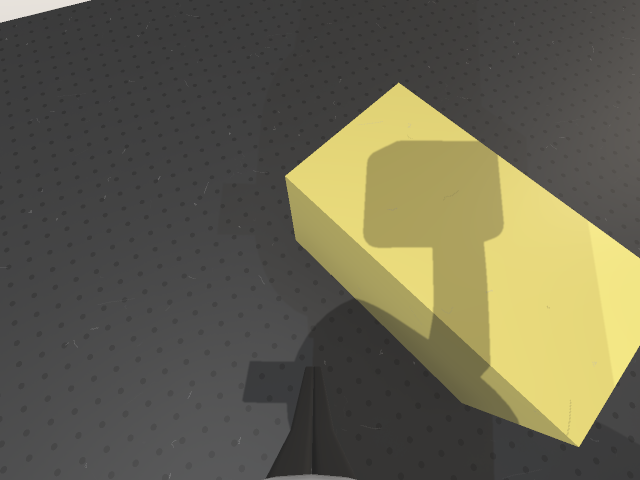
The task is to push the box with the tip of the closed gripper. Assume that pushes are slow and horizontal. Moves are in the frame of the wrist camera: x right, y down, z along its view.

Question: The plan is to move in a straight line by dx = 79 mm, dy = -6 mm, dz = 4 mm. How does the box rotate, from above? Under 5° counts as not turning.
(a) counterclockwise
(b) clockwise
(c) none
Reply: a

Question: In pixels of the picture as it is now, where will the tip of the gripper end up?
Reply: [479, 355]

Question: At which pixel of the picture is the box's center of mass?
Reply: [433, 256]
